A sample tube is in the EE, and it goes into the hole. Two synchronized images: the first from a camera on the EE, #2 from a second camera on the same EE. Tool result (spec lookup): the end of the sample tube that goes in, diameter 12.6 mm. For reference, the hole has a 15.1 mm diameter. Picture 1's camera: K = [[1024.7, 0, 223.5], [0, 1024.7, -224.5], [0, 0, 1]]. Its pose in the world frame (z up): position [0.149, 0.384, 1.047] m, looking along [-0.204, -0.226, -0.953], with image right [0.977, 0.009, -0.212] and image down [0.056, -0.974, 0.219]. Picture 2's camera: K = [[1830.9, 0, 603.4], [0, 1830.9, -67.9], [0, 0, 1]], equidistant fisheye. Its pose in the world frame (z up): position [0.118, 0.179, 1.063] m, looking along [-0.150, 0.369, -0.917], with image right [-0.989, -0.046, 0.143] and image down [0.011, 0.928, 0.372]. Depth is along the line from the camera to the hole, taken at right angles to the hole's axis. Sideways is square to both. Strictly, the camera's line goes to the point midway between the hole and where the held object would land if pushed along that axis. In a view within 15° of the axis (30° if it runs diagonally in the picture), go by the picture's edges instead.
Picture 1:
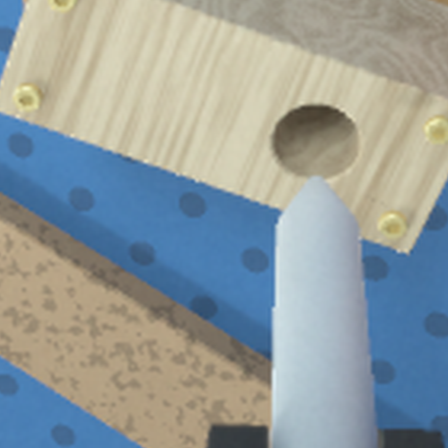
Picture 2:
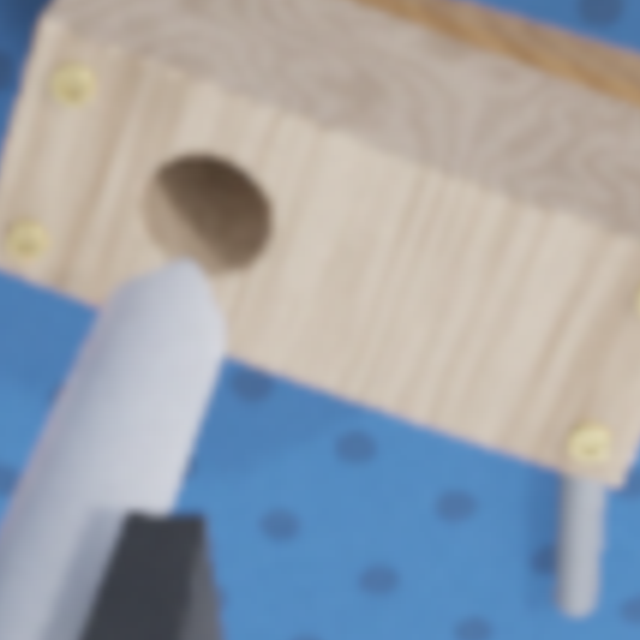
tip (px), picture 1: [316, 183]
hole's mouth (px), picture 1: [316, 144]
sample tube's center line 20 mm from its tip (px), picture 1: [319, 275]
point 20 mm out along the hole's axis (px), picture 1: [319, 224]
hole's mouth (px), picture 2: [204, 216]
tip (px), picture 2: [185, 273]
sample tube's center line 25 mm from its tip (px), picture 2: [132, 404]
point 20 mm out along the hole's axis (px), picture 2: [165, 308]
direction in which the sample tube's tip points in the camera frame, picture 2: [0.00, -0.32, 0.95]
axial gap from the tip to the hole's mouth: 11.5 mm
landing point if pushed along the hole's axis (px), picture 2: [207, 222]
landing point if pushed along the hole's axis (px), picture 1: [315, 140]

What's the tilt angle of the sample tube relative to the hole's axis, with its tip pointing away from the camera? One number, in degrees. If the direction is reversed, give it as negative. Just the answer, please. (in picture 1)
0

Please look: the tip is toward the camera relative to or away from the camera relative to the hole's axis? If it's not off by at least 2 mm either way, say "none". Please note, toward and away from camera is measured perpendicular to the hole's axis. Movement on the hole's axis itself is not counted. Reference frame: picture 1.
none

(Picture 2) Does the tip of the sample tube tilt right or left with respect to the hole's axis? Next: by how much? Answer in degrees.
0°
